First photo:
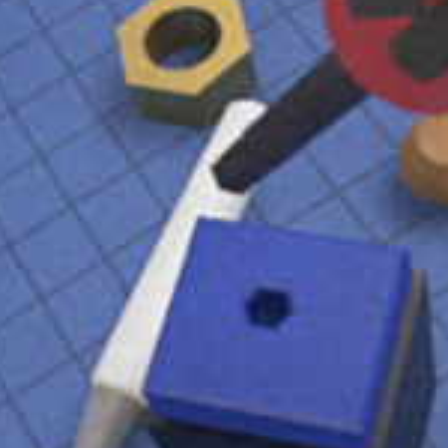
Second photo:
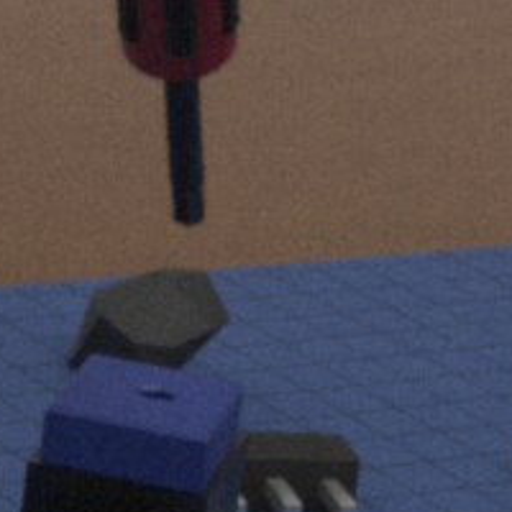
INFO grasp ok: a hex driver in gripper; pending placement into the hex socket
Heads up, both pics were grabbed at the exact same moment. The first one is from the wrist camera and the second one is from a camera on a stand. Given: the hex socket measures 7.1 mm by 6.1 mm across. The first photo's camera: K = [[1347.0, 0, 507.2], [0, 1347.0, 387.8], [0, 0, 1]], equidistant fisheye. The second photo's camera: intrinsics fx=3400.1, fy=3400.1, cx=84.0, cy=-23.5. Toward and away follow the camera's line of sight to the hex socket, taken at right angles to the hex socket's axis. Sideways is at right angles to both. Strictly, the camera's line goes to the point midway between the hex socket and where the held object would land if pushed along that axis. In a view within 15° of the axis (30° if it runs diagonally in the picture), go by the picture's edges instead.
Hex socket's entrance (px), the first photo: (267, 306)
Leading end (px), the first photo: (231, 174)
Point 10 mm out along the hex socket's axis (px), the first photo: (256, 273)
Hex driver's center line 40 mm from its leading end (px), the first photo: (387, 42)
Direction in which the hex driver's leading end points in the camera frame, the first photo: [-0.55, 0.19, 0.81]
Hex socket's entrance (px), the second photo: (156, 392)
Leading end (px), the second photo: (189, 215)
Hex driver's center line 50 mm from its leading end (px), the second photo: (177, 19)
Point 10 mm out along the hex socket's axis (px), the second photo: (163, 339)
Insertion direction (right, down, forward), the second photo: [-0.12, 0.97, 0.22]
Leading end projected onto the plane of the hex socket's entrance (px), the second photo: (165, 394)
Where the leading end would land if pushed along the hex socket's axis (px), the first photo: (270, 296)
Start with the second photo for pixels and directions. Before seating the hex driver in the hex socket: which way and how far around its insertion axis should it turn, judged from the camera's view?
clockwise 11°
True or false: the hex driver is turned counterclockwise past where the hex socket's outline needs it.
True
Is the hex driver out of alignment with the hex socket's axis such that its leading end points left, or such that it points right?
Right
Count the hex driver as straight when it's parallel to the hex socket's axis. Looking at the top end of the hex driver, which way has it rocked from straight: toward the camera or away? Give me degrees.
Toward the camera, 33°
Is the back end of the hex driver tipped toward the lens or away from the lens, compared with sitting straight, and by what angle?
Toward the lens, 33°
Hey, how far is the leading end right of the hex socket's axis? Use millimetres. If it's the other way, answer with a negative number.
1.5
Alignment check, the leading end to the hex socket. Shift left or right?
Left
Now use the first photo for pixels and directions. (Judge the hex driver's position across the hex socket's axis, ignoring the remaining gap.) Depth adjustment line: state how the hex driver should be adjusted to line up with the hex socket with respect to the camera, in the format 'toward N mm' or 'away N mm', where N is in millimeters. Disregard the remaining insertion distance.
toward 1.3 mm
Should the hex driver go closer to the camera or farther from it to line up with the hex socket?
Closer
